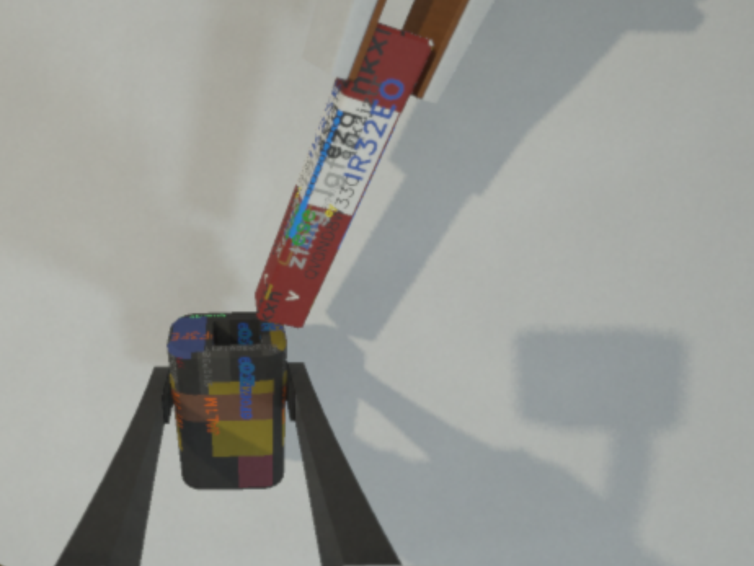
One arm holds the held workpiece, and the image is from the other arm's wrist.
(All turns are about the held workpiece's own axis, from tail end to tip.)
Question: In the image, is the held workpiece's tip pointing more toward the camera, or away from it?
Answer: away

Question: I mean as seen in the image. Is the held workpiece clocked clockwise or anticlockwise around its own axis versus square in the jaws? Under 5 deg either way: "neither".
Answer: clockwise

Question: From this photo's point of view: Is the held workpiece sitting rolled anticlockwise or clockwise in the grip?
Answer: clockwise

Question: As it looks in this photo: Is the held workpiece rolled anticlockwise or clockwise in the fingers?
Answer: clockwise
